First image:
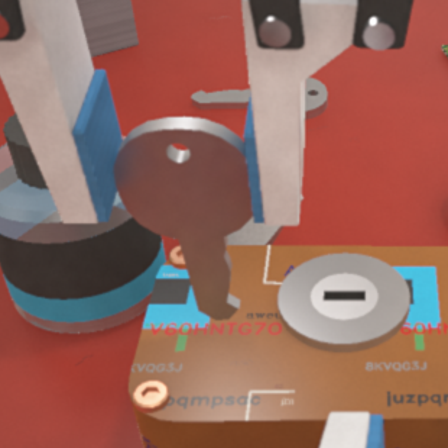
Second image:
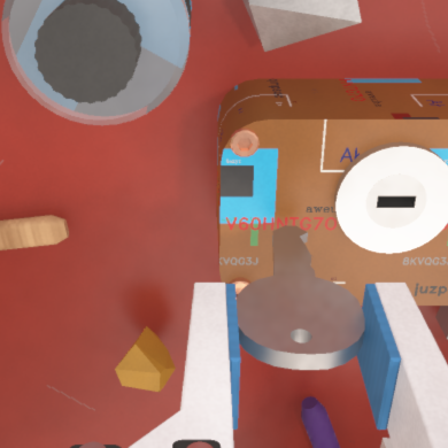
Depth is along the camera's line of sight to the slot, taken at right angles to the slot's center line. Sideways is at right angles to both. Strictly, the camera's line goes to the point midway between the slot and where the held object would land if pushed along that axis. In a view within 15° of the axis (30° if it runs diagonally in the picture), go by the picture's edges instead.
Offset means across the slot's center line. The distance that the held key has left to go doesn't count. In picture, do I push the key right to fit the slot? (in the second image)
Yes

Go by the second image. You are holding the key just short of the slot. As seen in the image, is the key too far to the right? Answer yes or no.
No

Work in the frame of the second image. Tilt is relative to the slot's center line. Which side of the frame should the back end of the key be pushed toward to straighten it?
Right

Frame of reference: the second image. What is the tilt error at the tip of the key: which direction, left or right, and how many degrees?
Right, 4.1°
